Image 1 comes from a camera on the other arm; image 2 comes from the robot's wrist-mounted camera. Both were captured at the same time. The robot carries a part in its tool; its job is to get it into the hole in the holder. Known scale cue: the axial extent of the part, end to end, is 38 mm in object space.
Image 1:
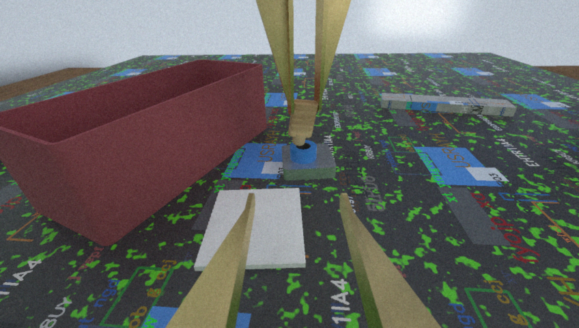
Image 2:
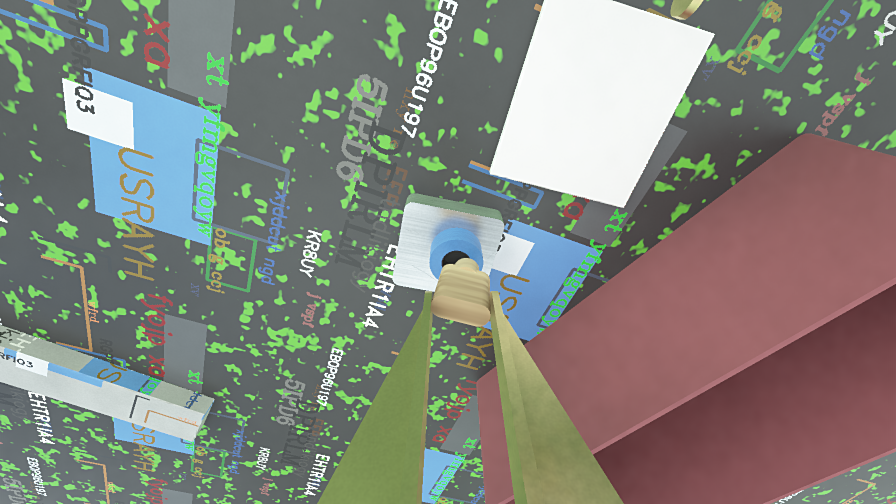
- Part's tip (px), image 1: (298, 142)
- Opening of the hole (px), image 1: (303, 145)
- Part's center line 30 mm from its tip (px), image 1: (303, 111)
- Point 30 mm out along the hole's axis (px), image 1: (303, 113)
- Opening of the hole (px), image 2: (456, 263)
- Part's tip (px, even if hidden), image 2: (466, 269)
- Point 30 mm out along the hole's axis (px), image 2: (457, 306)
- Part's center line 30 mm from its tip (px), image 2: (461, 300)
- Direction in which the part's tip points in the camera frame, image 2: [0.09, -0.31, 0.95]
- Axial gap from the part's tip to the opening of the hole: 4.2 mm
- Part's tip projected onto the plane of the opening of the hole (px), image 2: (466, 264)
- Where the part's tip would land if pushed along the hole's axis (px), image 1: (298, 146)

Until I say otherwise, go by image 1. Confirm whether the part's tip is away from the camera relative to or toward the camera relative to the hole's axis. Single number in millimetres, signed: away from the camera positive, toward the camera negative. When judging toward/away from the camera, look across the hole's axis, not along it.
-0.9

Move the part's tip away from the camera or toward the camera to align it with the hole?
Away

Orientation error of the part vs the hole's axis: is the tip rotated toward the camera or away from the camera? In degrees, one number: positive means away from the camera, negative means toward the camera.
9.2

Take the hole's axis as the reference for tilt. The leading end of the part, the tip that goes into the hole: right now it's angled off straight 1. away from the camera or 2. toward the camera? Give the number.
1

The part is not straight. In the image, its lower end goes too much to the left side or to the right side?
left

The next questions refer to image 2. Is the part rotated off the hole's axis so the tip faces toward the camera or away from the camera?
Away
